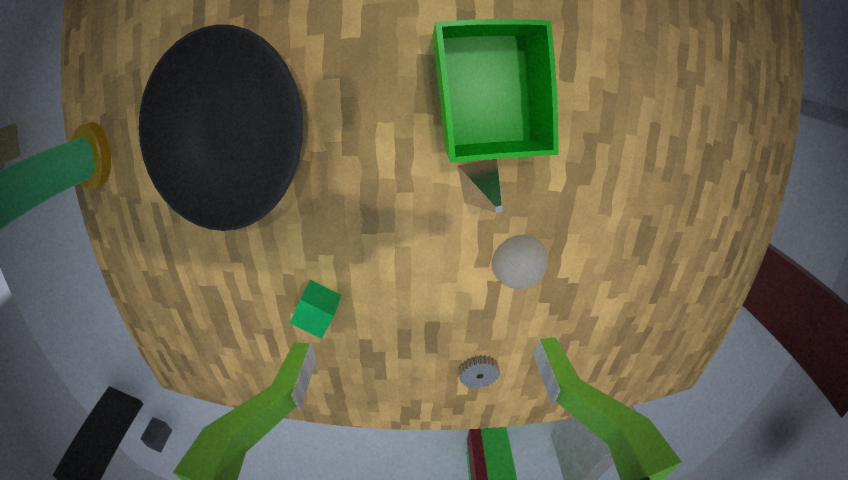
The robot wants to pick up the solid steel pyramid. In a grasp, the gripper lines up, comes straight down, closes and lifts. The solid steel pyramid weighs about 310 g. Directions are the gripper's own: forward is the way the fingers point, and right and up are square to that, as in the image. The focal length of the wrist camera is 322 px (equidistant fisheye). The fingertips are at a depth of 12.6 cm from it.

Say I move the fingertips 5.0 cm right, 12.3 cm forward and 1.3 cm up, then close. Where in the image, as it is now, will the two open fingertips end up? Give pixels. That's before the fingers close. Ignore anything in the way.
[426, 213] and [550, 212]

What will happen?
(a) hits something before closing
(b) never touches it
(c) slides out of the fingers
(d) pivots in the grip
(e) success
e
